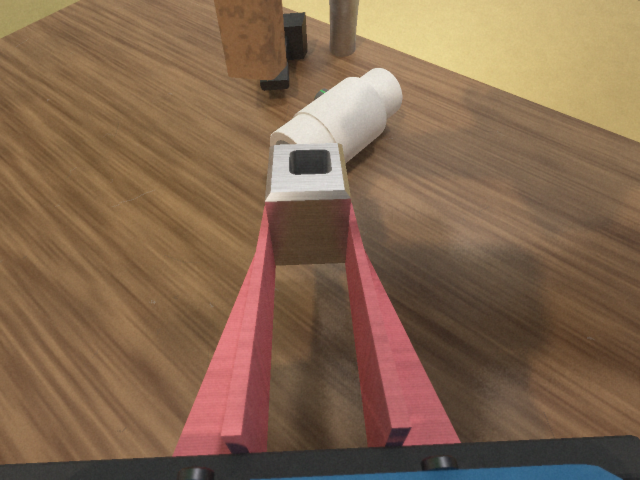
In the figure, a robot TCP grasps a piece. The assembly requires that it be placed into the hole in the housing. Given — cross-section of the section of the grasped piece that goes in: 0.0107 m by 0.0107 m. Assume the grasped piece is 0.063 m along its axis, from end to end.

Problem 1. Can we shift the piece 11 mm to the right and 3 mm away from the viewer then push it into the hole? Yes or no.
No. Tilt the piece's tail end 3° toward the viewer, pivoting on its tip. Twist it 17° anticlockwise, as seen from its tail end. Then make that move, and push it straight in.

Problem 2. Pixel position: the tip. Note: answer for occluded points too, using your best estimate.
(258, 70)

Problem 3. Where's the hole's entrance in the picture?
(310, 161)

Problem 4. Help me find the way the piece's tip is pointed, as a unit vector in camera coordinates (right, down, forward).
[0.02, 0.70, 0.71]

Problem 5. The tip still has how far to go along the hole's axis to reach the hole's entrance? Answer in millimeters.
27 mm

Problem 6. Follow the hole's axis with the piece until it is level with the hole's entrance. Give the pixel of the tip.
(271, 170)
